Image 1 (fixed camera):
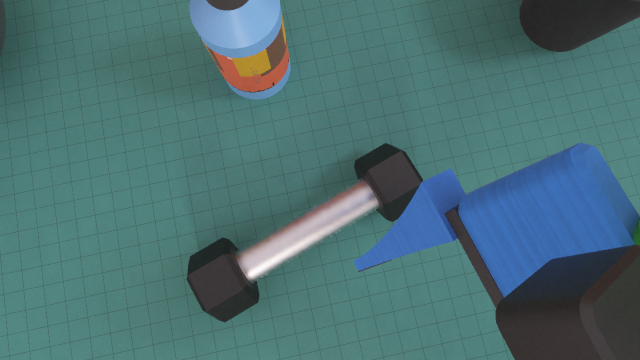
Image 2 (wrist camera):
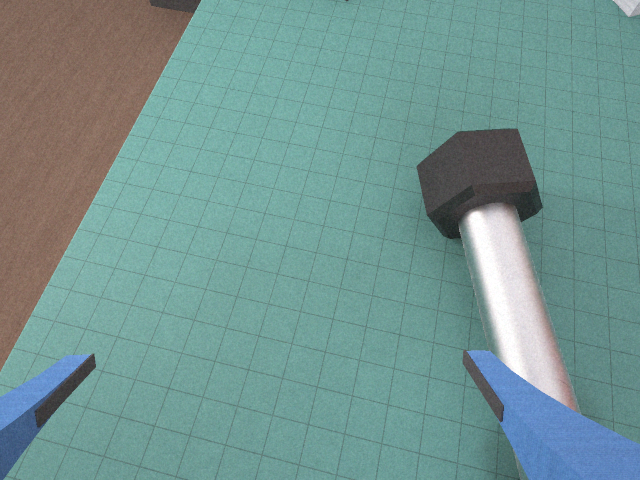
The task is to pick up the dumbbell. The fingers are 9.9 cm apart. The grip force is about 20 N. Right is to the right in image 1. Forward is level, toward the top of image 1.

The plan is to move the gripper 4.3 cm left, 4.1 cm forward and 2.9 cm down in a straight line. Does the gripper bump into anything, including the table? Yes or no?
No
